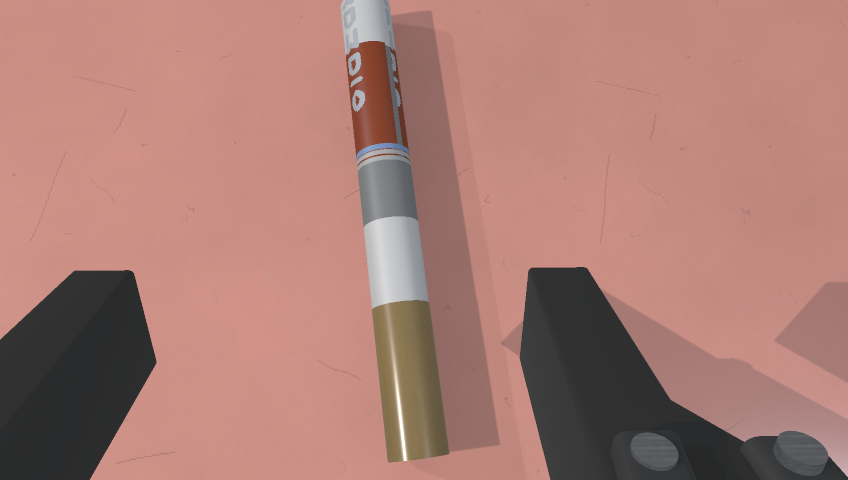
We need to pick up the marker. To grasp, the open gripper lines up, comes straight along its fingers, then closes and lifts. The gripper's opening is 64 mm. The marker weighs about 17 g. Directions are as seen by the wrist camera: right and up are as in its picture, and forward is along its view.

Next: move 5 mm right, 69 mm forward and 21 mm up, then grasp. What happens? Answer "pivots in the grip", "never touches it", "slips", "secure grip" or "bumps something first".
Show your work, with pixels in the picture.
Open fingertips: [276, 212] and [503, 211]
Their height above the table: 13 mm
Way in: clear.
The fingers overlap it by 13 mm from their tips.
Width at the pads: 15 mm
Once gripped, the pads press on it about 10° from head-on.
Weight: about 17 g
Center of mass: [389, 207]
The pads can hold that.
Answer: secure grip
